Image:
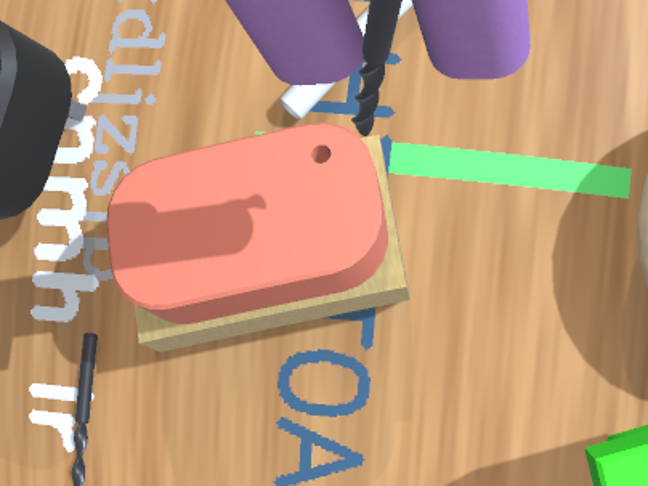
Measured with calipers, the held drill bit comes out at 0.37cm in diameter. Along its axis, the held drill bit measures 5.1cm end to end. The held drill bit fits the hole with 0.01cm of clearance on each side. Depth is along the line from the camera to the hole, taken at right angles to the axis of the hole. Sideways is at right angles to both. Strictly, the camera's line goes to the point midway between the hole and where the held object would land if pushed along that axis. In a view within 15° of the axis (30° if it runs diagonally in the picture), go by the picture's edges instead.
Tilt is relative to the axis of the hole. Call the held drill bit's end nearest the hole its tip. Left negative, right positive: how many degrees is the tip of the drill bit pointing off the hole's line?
-8°
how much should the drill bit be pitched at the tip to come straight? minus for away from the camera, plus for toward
+5°
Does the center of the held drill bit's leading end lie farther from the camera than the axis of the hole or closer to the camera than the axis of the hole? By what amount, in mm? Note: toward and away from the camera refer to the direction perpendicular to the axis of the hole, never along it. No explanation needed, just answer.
Closer, 10 mm
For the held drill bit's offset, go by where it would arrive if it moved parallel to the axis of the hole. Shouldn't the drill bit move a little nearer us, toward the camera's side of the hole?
No
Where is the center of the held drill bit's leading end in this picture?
x=361, y=127
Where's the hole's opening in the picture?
x=321, y=154
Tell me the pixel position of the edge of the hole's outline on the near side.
x=324, y=162
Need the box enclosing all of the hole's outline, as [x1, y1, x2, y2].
[311, 145, 330, 163]
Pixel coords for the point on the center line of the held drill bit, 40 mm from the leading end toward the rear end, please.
x=383, y=10
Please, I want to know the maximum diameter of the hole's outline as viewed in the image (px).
20 px
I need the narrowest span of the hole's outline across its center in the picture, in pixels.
18 px
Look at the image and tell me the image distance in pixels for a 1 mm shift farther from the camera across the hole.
4.6
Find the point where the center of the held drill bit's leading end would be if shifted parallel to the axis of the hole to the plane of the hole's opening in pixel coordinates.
x=375, y=182
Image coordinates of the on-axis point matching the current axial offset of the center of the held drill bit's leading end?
x=297, y=94
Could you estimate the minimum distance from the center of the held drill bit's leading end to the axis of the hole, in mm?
13 mm
